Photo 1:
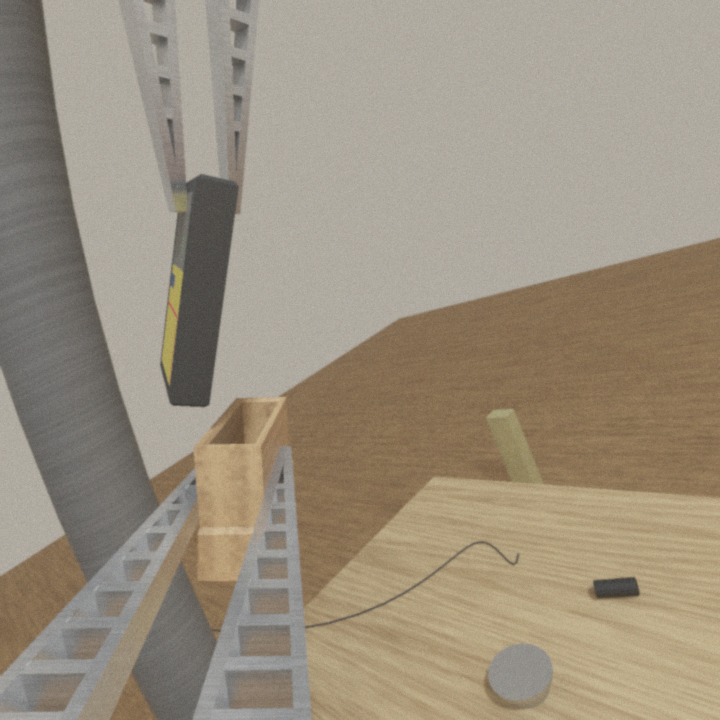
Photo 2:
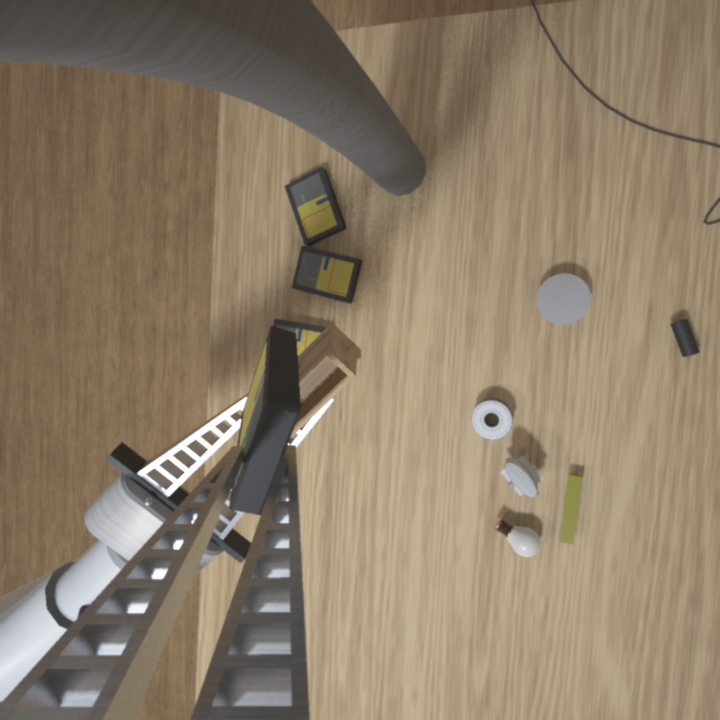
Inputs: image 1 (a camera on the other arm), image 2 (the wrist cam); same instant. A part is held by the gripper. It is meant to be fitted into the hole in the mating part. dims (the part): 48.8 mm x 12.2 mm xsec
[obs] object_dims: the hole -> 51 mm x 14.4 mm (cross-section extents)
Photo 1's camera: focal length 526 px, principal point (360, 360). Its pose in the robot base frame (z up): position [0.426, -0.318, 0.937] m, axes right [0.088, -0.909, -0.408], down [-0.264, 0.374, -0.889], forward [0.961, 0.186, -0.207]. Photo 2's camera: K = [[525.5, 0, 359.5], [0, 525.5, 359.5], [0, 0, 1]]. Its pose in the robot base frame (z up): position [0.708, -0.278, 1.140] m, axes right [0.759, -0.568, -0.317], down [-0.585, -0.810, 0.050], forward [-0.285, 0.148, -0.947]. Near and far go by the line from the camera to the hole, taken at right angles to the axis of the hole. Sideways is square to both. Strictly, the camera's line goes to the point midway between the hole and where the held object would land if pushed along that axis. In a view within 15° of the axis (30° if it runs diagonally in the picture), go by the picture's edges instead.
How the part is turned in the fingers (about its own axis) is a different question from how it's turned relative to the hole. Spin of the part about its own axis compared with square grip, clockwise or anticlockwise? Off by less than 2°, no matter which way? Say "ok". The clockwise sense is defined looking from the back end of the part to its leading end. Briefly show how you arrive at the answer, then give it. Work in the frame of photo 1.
Across its leading end, its midline runs from (167, 385) to (195, 387)
Square in the fingers, that would run from (168, 387) to (194, 385)
So it's rolled about 23° clockwise
Final answer: clockwise
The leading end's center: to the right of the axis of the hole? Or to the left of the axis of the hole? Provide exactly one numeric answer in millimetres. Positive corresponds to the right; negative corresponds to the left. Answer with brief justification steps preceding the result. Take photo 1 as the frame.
Leading end at (181, 386), hole at (246, 418)
Gap along the axis ≈ 11.4 mm
Pushed straight in, it lands at (184, 416)
Its miss has a component of 62.3 px to the left
Scale that way ≈ 2.89 px/mm
Offset = 62.3 / 2.89 = 21.6 mm
Final answer: -21.6
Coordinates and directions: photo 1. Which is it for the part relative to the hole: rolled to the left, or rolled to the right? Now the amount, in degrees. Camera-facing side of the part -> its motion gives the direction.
right, 24°
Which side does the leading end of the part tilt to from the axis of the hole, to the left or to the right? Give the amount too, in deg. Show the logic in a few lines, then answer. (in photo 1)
Leading end at (181, 386)
50 mm back along its center line: (199, 245)
If it were straight, that would be at (169, 243)
The difference has a component of 29.3 px to the right
At about 3.08 px/mm, that's 29.3 / 3.08 = 9.5 mm
Its back end leans asin(9.5 / 50) = 11° that way, so its leading end points to the left
Final answer: left, 11°
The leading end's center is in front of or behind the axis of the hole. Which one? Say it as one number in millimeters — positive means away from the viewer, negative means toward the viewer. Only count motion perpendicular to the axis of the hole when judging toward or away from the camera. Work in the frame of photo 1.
9.4
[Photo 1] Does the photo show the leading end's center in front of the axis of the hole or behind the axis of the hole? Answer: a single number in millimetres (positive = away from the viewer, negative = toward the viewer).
9.4
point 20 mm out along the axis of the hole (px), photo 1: (243, 363)
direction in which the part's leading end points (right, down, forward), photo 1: [-0.18, 0.97, 0.18]
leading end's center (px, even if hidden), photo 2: (268, 373)
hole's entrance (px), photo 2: (302, 399)
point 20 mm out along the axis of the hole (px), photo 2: (297, 416)
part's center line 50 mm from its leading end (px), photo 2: (265, 431)
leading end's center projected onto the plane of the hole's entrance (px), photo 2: (272, 365)
